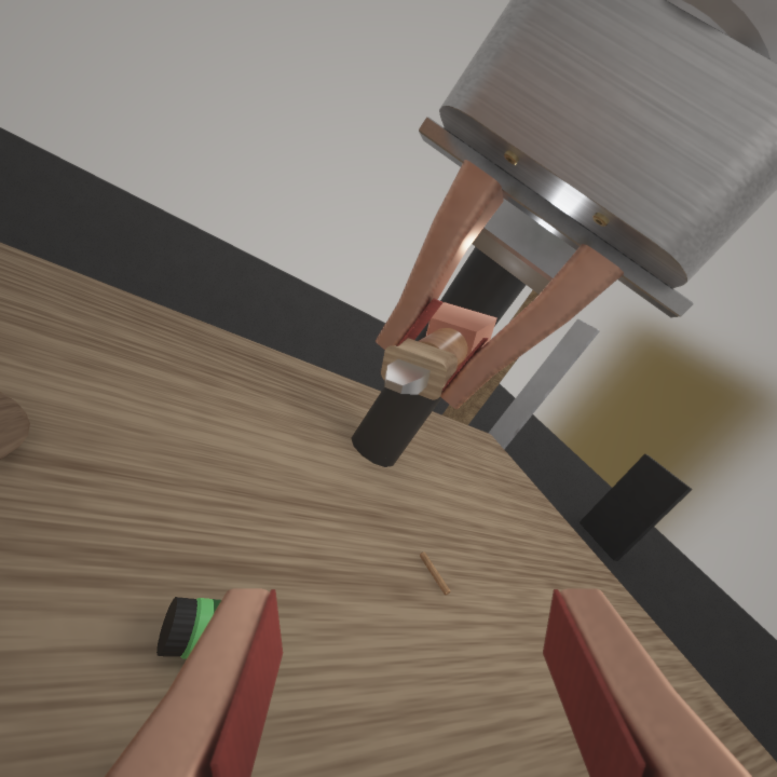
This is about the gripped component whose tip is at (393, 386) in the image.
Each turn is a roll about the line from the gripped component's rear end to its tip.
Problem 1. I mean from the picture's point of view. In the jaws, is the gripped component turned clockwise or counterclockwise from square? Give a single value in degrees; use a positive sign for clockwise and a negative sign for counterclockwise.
-21.5
